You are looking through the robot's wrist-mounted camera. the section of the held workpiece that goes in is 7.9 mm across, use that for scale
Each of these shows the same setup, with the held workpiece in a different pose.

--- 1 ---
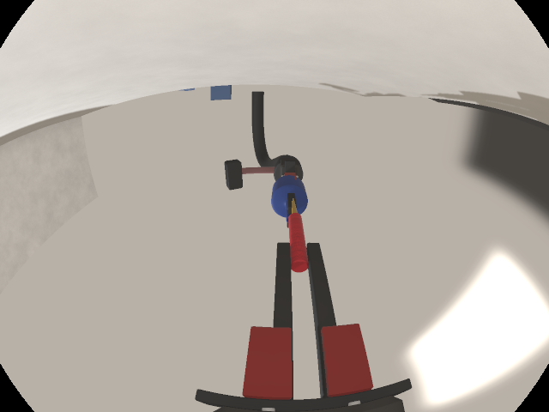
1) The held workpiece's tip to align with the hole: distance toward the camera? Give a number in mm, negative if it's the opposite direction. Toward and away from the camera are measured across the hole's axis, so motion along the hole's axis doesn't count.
-31.1
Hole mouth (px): x=290, y=219
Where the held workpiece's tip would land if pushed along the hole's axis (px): x=293, y=198
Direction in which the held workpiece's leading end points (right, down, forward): [0.04, -0.46, 0.89]
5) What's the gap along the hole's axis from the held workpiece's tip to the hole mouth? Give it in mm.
Can't tell exactly from this far: probably 0 to 14 mm. A closer look would settle it.

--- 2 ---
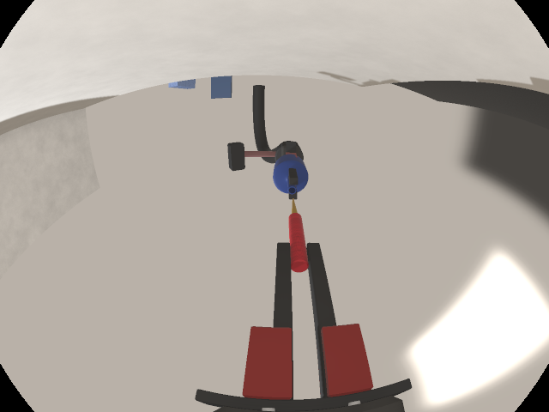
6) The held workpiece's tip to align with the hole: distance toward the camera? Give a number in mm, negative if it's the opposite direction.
0.0
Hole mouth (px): x=292, y=190
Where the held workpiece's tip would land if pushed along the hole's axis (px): x=292, y=190
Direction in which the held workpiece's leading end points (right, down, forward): [0.04, -0.46, 0.89]
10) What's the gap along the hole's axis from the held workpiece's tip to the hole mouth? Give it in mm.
Can't tell exactly from this far: probably 12 to 40 mm. A closer look would settle it.

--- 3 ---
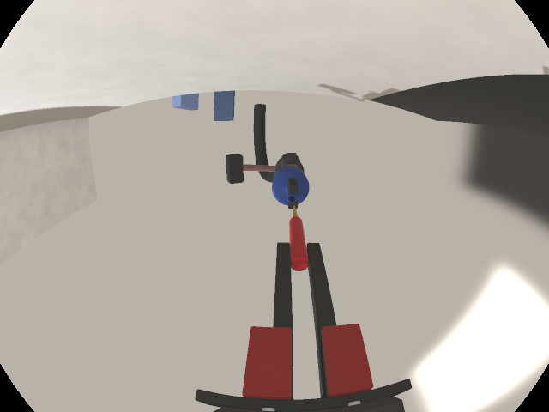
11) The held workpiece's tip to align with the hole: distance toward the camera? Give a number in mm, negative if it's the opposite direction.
8.2
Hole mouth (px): x=292, y=198
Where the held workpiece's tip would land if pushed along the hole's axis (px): x=293, y=204
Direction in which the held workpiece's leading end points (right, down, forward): [0.06, -0.37, 0.93]
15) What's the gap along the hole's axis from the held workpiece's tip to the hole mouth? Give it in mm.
Can't tell exactly from this far: probably 0 to 16 mm. A closer look would settle it.

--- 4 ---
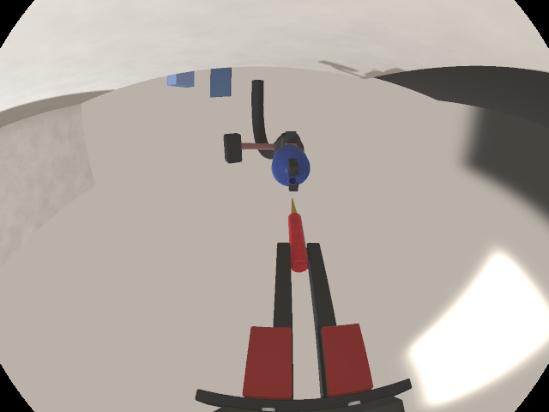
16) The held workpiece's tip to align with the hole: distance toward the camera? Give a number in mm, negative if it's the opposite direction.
21.1
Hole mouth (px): x=292, y=180
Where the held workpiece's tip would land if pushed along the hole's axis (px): x=292, y=196
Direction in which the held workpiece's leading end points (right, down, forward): [0.03, -0.46, 0.89]
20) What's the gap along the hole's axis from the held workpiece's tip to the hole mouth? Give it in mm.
Can't tell exactly from this far: probably 0 to 18 mm. A closer look would settle it.

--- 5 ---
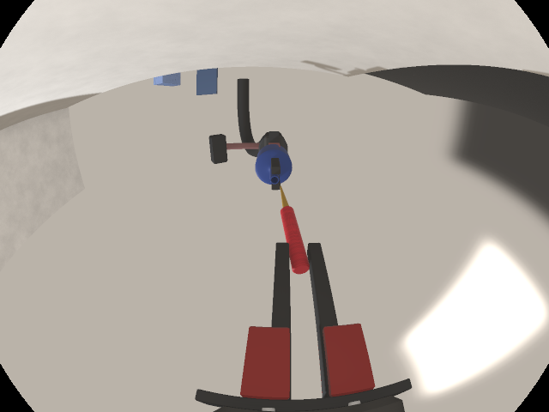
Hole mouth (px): x=274, y=180
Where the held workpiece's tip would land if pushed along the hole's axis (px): x=279, y=179
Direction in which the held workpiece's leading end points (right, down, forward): [-0.11, -0.61, 0.78]
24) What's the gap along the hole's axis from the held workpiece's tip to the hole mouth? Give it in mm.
Can't tell exactly from this far: probably 8 to 34 mm. A closer look would settle it.
